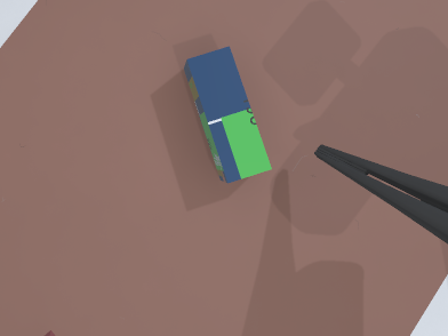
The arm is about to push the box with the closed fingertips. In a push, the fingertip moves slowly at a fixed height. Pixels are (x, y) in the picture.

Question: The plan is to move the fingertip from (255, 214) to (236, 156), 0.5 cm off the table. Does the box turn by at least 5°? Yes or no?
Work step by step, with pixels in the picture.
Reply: In the picture, it goes mostly up.
The center of mass is at (224, 115).
The push's line passes through the center of mass.
Pushing up, through the center of mass, slides it with almost no turn.
Answer: No
